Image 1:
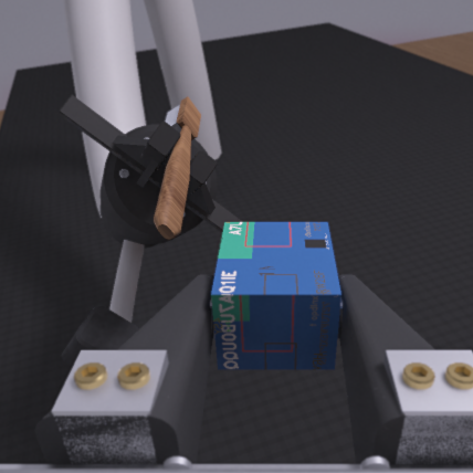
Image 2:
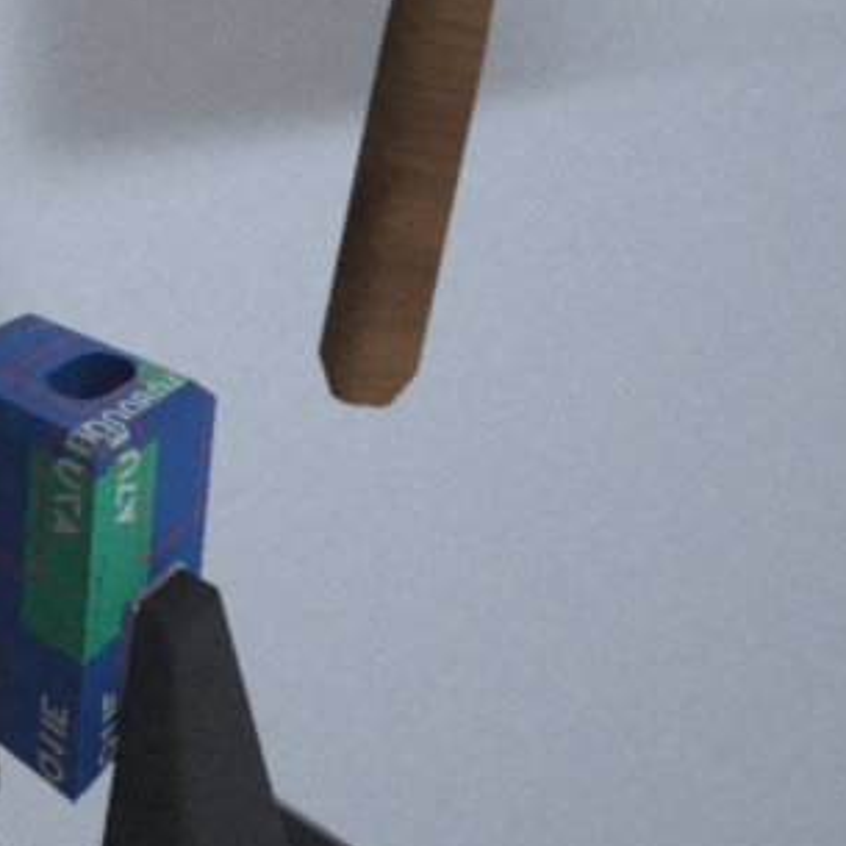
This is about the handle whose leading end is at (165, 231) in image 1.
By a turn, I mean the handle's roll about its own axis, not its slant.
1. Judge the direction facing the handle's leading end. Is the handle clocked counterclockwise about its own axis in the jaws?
No
